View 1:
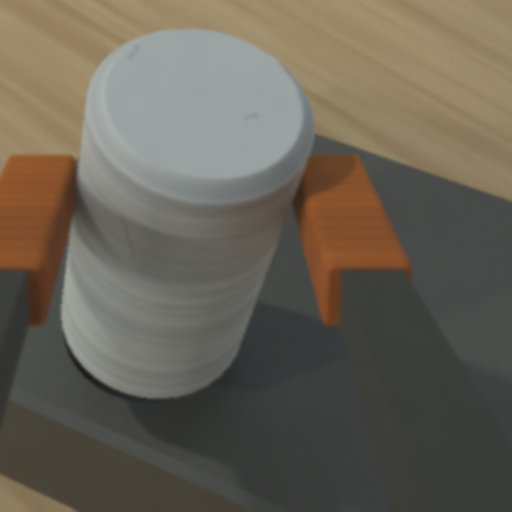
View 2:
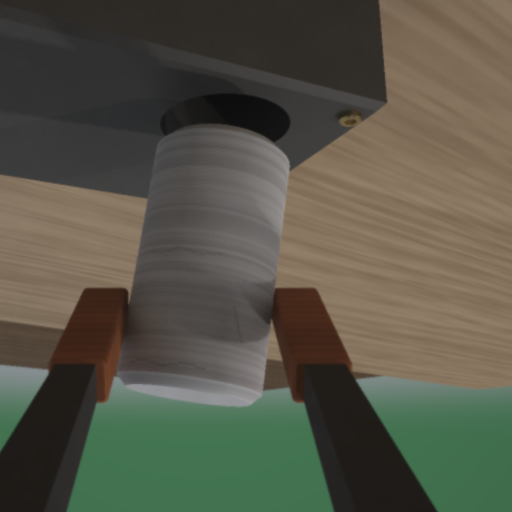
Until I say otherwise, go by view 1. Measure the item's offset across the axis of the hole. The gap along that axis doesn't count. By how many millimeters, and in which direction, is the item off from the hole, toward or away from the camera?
4.6 mm toward the camera
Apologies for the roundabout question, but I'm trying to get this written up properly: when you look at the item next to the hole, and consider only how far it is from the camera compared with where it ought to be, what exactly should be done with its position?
Move it farther from the camera
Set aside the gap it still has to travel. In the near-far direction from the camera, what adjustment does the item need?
Move it farther from the camera.
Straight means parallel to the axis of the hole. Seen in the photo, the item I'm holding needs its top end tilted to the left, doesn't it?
Yes
